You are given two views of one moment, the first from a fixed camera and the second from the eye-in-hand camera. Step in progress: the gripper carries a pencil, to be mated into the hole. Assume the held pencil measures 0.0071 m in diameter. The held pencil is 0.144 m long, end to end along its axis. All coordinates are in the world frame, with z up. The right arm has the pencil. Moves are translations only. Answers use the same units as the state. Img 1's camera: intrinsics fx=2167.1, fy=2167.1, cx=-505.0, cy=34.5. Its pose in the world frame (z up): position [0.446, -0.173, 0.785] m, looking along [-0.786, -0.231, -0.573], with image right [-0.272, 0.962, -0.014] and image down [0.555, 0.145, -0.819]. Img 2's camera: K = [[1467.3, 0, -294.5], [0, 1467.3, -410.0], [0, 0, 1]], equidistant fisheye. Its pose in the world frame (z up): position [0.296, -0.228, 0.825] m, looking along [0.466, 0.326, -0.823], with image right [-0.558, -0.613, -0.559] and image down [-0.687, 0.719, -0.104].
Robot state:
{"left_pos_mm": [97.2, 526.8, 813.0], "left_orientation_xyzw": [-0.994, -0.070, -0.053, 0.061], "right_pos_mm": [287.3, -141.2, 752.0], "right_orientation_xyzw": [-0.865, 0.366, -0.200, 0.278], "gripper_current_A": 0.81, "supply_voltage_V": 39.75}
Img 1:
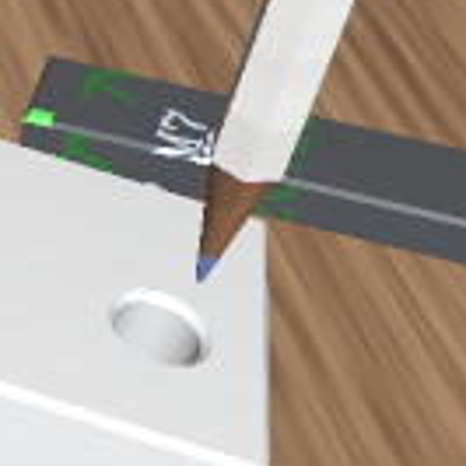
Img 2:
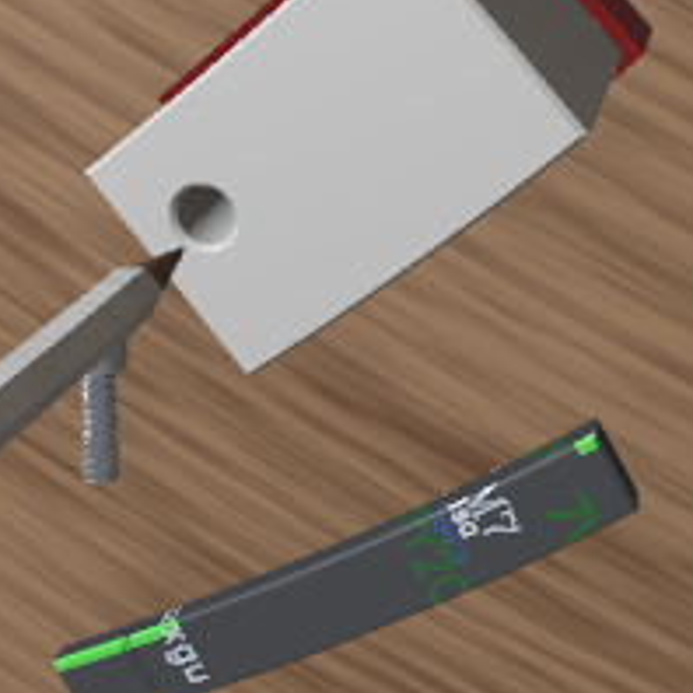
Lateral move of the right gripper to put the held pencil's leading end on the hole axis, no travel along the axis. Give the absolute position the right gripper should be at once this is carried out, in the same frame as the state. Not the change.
[288.5, -142.7, 752.3]
